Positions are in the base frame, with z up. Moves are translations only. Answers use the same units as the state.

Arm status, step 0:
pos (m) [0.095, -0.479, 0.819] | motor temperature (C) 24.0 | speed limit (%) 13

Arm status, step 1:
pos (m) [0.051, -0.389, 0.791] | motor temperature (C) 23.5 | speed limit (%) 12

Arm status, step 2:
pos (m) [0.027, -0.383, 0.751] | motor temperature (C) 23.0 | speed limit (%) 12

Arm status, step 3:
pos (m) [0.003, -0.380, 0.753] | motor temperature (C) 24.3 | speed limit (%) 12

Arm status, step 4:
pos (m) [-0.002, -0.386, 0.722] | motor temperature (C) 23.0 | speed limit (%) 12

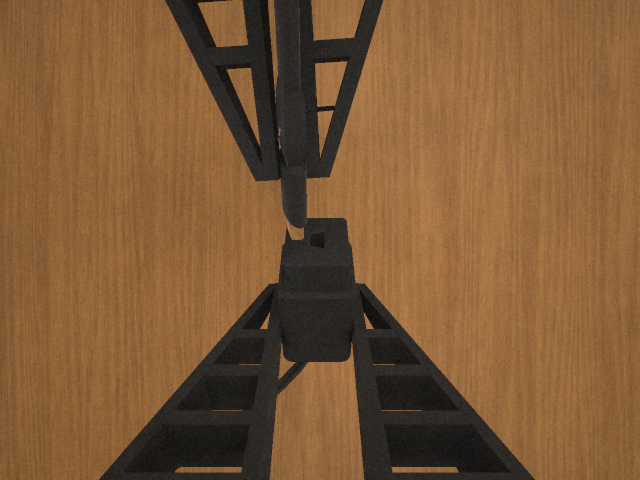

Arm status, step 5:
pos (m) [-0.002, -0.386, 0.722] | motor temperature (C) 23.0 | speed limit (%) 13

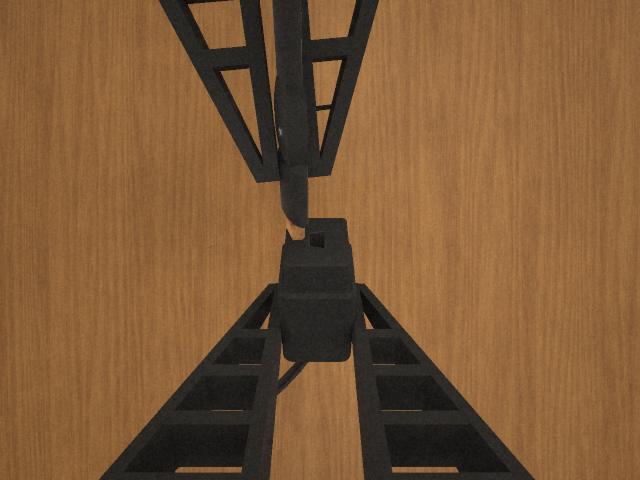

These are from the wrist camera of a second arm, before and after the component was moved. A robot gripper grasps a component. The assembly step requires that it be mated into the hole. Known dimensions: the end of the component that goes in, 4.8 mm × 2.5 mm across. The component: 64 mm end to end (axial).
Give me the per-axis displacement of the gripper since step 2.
[-0.029, -0.003, -0.029]
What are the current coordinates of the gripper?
[-0.002, -0.386, 0.722]
